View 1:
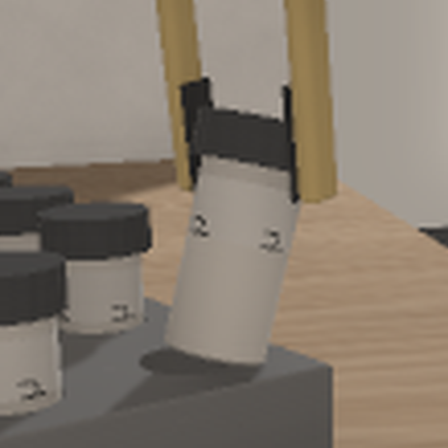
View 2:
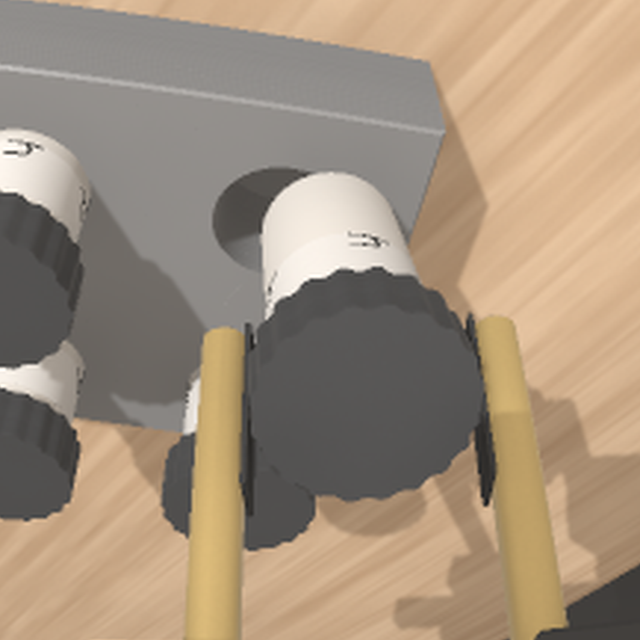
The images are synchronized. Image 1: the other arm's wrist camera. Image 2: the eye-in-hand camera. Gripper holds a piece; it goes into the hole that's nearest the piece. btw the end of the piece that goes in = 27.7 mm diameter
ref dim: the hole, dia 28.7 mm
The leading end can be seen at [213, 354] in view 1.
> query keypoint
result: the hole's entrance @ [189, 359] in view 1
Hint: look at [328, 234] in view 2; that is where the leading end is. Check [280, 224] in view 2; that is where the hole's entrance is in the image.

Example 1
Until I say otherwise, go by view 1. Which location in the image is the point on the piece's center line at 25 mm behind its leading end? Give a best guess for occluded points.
[233, 263]
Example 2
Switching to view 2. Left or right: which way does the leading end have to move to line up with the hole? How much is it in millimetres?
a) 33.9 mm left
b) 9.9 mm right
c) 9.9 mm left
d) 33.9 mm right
c
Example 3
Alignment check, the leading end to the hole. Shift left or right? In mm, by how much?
9.9 mm left
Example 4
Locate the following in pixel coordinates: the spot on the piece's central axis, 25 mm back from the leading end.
[341, 290]
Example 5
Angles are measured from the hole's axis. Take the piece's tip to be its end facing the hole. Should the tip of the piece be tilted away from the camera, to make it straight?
No
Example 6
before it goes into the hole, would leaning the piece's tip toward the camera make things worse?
no
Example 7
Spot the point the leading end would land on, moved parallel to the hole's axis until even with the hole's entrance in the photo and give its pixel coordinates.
[328, 223]
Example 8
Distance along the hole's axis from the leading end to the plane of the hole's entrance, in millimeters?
3.5 mm
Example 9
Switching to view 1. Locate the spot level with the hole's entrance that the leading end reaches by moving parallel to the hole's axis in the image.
[214, 366]
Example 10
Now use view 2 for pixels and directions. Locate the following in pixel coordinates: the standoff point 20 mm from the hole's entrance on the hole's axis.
[279, 289]
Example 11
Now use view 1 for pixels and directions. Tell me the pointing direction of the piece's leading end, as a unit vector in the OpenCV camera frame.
[-0.20, 0.95, 0.23]
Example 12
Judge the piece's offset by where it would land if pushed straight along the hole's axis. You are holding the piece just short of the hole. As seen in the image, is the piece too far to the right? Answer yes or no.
Yes
